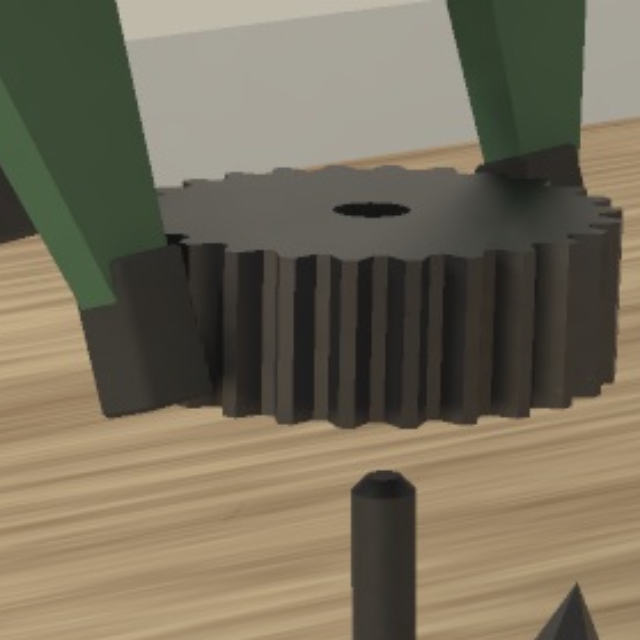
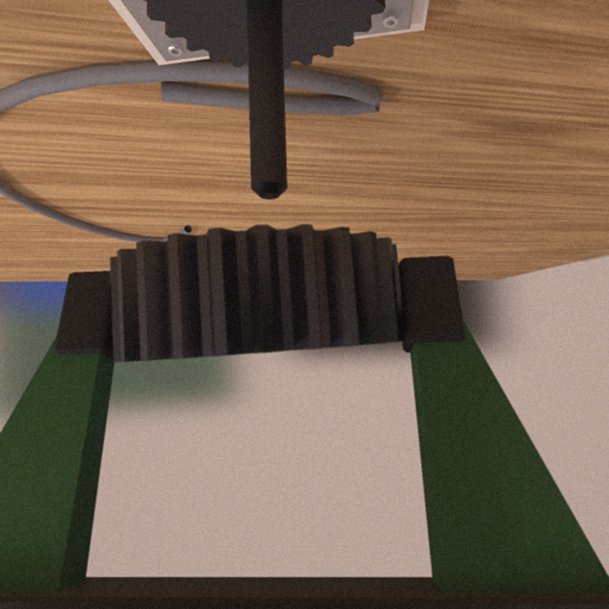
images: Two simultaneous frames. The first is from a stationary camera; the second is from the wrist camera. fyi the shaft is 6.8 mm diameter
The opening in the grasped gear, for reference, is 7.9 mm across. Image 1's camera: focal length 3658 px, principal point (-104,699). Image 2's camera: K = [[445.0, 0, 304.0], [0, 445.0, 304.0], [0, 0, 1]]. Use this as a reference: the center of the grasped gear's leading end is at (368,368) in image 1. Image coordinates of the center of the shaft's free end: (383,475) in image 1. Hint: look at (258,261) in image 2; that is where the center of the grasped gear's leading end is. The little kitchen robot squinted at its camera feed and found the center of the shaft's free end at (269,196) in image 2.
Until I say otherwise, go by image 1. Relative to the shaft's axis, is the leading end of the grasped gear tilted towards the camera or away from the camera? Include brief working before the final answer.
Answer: Leading end at (368,368)
10 mm back along its center line: (370,271)
If it were straight, that would be at (367,272)
The difference has a component of 0.6 px away from the camera
At about 2.33 px/mm, that's 0.6 / 2.33 = 0.3 mm
Its rear end leans asin(0.3 / 10) = 2° that way, so its leading end points towards the camera
Answer: Towards
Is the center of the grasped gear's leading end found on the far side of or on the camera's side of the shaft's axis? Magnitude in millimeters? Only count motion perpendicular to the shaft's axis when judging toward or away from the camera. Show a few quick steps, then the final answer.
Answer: Image 1: leading end at (368,368), shaft at (383,475)
Image 2: leading end at (258,261), shaft at (269,196)
Let g be the gap along the axis, d the offset away from image 1's camera, and s the offset to the right in image 1
s ≈ -1.5 mm
In image 1 it looks 10.9 mm out along the axis: 0.96 g + 0.29 d = 10.9
In image 2 it looks -2.4 mm across the axis (right is positive): 0.64 d + 0.77 s = -2.4
Solving: g = 11.9 mm, d = -1.9 mm
Answer: Camera's side, 1.9 mm
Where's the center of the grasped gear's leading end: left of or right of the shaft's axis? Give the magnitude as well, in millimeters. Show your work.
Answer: Leading end at (368,368), shaft at (383,475)
Gap along the axis ≈ 12.0 mm
Pushed straight on, it lands at (368,480)
Its miss has a component of 15.0 px left
Scale that way ≈ 9.76 px/mm
Offset = 15.0 / 9.76 = 1.5 mm
Answer: Left, 1.5 mm
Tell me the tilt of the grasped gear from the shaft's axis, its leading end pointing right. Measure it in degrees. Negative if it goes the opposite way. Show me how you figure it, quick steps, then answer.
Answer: Leading end at (368,368)
10 mm back along its center line: (370,271)
If it were straight, that would be at (367,272)
The difference has a component of 2.8 px right
At about 9.97 px/mm, that's 2.8 / 9.97 = 0.3 mm
Its rear end leans asin(0.3 / 10) = 2° that way, so its leading end points left
Answer: -2
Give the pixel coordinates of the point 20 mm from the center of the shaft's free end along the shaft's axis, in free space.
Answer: (382,286)
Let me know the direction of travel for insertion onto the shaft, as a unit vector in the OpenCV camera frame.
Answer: [0.05, 0.94, 0.34]
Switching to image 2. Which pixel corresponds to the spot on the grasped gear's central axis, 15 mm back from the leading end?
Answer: (263,343)
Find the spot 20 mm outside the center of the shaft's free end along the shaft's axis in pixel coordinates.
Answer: (272,304)
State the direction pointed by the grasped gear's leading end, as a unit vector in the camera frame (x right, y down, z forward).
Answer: [-0.07, -0.99, 0.08]
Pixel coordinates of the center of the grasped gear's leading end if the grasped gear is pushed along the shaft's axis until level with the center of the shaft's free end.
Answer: (256,197)
